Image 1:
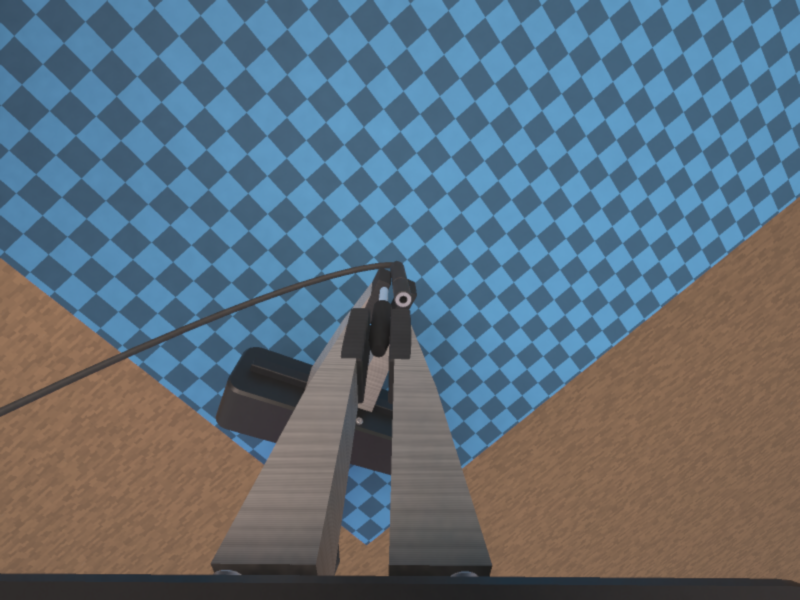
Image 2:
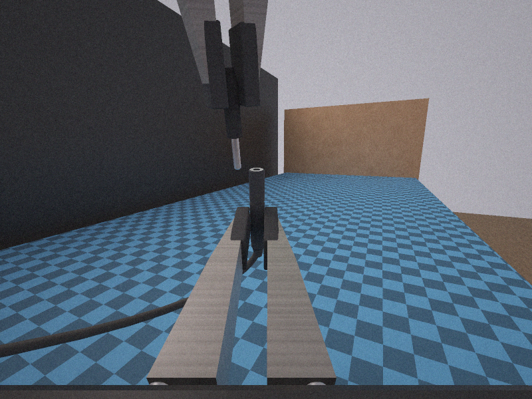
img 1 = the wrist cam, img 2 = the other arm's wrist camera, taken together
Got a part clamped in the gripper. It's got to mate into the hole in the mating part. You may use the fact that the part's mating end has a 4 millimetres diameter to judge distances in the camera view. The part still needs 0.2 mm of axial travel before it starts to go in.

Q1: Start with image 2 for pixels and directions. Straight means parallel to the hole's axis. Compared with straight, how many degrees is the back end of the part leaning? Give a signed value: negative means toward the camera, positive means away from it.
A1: -5.5°
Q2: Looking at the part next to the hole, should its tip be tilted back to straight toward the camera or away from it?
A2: Its tip should be tilted back toward the camera.
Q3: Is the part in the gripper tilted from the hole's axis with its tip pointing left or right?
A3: right
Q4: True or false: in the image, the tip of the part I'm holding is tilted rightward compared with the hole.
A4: True
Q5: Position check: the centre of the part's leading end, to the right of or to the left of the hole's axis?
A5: left
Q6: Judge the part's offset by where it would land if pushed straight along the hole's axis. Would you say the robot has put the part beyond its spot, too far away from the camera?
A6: Yes
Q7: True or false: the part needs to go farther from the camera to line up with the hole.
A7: False
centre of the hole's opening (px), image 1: (403, 299)
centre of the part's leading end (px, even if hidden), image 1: (384, 290)
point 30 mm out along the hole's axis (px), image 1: (408, 327)
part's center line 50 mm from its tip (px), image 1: (378, 350)
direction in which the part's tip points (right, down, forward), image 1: [-0.01, -0.46, 0.89]
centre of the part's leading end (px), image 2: (237, 168)
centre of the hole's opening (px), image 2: (256, 169)
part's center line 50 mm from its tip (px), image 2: (228, 69)
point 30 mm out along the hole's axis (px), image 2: (255, 113)
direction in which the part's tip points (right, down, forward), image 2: [0.03, 0.89, 0.46]
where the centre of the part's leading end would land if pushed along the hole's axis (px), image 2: (237, 169)
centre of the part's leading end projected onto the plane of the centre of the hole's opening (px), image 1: (384, 290)
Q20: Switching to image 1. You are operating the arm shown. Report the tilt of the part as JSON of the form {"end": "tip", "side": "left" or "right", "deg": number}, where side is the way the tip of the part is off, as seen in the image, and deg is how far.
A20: {"end": "tip", "side": "right", "deg": 4.6}
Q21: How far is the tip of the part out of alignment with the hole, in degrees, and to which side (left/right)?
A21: 4.6 degrees, right
